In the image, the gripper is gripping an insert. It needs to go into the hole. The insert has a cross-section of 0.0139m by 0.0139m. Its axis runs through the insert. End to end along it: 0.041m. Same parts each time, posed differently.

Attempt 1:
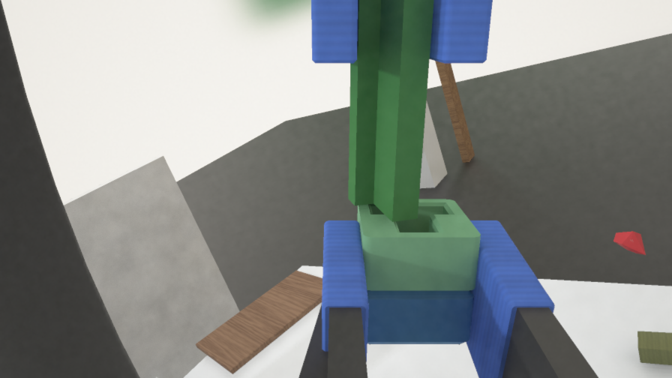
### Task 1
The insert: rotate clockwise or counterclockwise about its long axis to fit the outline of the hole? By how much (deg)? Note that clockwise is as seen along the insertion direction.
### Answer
Clockwise, 17 degrees
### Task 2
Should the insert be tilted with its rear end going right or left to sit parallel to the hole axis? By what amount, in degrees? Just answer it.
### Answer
Left, 1 degree
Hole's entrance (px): (413, 216)
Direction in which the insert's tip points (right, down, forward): [0.00, 0.93, 0.36]

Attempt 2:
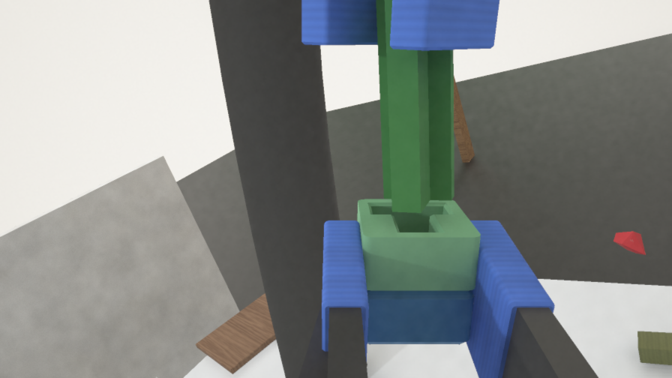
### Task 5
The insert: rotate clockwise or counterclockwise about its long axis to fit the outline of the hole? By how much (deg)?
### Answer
Counterclockwise, 21 degrees
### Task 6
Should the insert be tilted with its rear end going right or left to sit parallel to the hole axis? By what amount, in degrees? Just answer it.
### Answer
Right, 4 degrees
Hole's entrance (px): (413, 216)
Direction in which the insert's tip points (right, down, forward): [0.06, 0.97, 0.22]

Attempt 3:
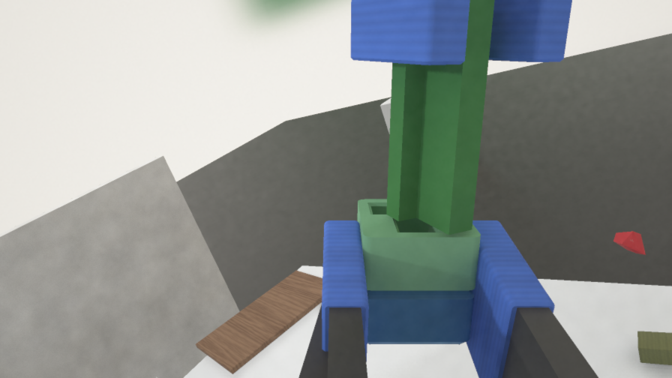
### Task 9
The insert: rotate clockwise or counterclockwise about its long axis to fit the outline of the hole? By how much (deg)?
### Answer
Clockwise, 27 degrees
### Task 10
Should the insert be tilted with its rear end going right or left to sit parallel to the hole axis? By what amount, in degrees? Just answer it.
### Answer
0 degrees
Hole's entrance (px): (413, 216)
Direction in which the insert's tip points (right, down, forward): [0.00, 0.95, 0.31]

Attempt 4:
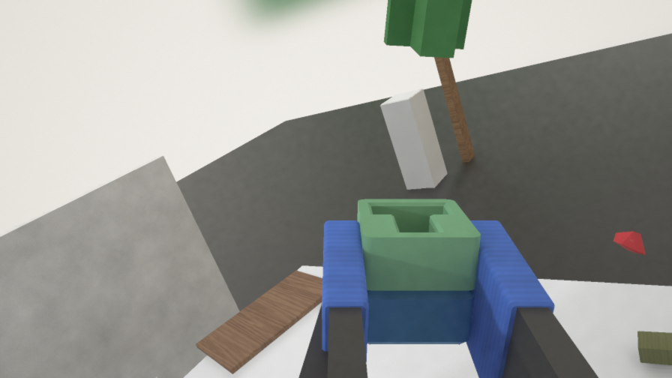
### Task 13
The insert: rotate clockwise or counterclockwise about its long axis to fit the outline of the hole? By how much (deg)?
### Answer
Clockwise, 1 degree
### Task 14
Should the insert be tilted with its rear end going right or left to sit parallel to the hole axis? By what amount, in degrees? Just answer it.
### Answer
Left, 5 degrees
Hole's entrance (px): (413, 216)
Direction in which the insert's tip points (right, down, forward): [-0.05, 0.90, 0.44]

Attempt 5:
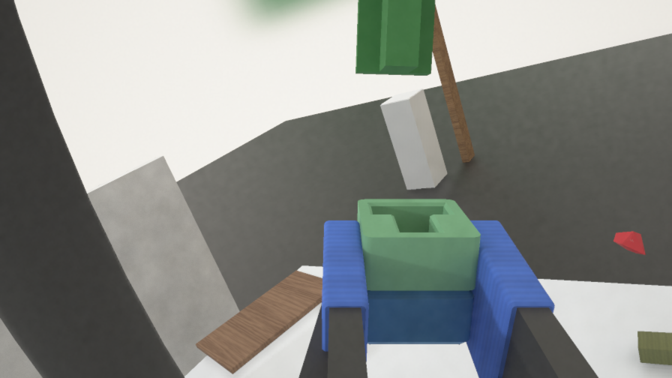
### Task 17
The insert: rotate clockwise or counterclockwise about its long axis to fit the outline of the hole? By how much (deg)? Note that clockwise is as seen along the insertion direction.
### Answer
0 degrees
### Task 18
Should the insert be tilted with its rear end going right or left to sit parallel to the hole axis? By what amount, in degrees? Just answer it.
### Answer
0 degrees
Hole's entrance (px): (413, 216)
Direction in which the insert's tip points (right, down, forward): [-0.03, 0.99, 0.14]

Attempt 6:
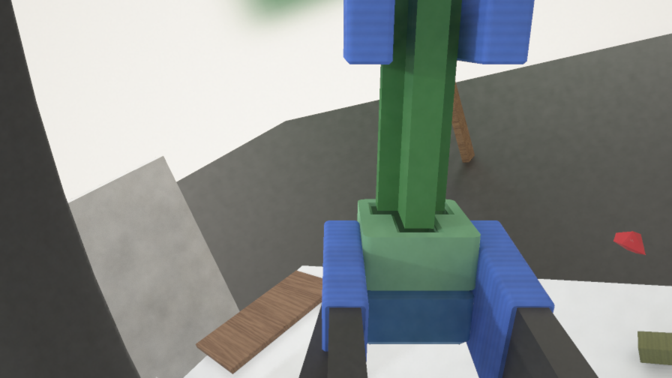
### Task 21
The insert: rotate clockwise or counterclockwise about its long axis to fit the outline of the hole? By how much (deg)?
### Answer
0 degrees
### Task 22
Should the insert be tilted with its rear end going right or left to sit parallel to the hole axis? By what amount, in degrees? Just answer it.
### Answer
0 degrees
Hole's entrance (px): (413, 216)
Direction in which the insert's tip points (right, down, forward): [0.00, 0.95, 0.31]

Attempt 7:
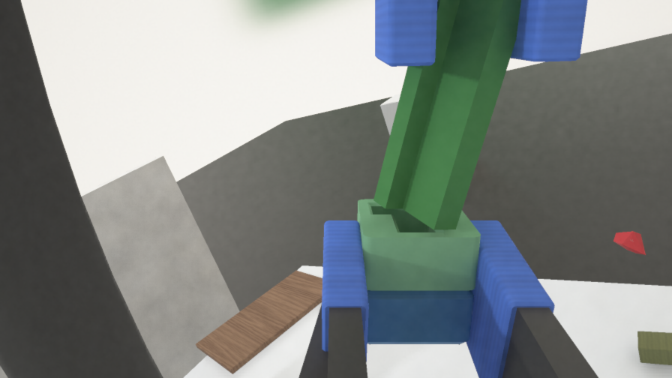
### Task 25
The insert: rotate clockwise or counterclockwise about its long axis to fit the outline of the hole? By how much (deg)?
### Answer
Clockwise, 28 degrees
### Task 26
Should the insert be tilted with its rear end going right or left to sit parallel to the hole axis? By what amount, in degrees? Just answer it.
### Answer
Left, 12 degrees
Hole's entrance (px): (413, 216)
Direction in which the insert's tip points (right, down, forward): [-0.21, 0.93, 0.30]
